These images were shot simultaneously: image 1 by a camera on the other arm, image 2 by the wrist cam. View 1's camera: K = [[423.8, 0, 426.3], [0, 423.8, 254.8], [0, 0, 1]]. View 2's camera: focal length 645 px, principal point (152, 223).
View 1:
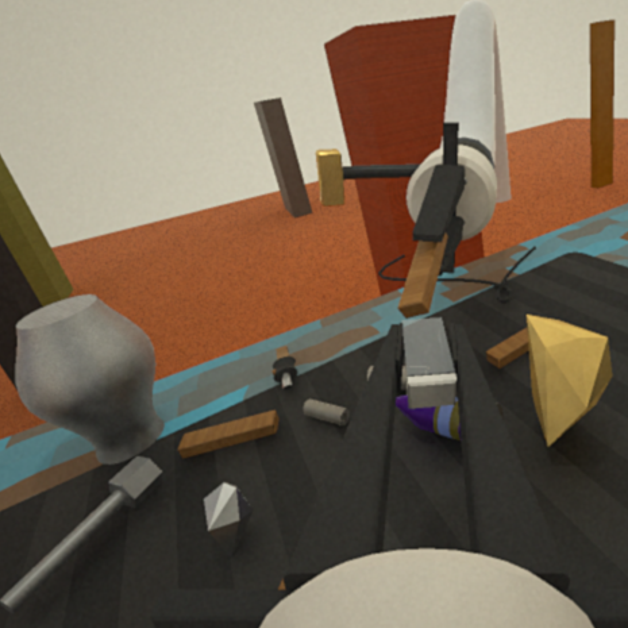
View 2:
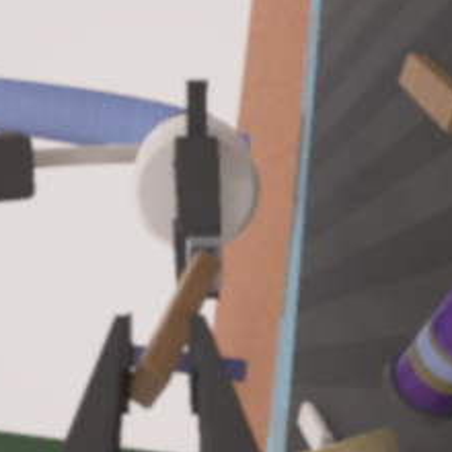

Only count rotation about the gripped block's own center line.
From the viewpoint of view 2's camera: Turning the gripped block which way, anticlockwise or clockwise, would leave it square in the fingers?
anticlockwise
